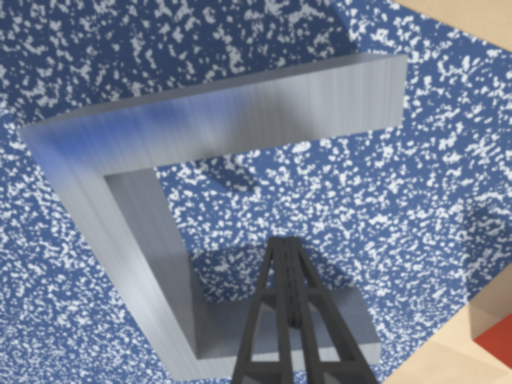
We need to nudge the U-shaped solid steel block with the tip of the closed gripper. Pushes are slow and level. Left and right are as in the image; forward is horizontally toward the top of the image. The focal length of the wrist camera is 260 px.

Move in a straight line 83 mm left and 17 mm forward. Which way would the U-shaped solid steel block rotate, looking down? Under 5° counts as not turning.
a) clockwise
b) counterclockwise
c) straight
b

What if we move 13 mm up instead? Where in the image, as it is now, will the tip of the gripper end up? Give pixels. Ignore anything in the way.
(285, 262)

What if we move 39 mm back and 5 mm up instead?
(279, 309)

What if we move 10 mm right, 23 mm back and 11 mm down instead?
(297, 263)

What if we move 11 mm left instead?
(257, 240)

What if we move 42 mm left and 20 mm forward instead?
(179, 199)
